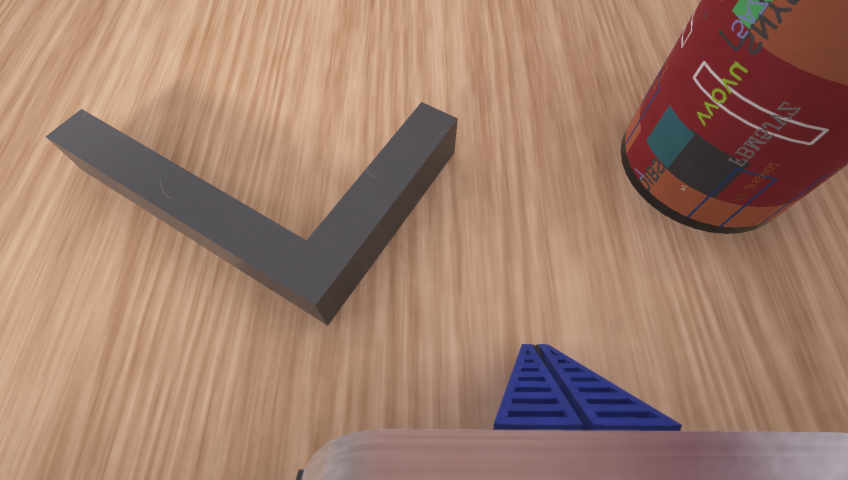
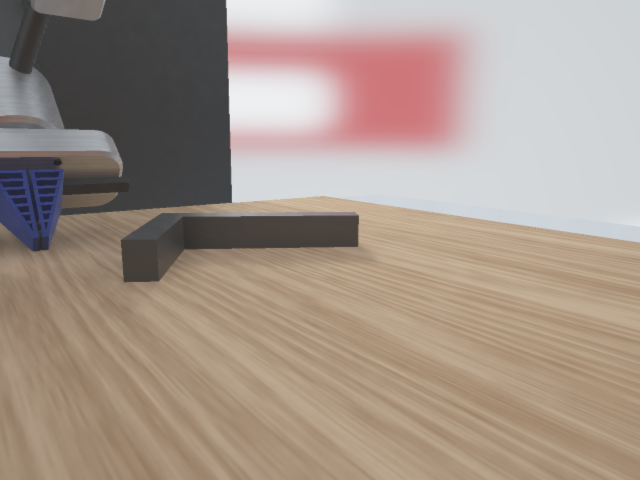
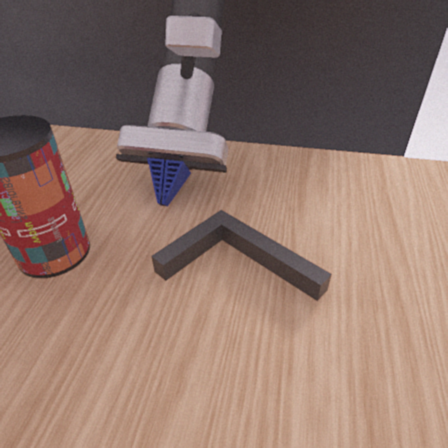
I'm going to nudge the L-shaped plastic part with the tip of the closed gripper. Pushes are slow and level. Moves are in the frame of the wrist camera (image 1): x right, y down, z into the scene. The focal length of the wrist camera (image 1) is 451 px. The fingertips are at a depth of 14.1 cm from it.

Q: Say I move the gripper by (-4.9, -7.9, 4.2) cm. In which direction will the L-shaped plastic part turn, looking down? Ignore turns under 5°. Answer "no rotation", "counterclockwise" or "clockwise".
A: counterclockwise
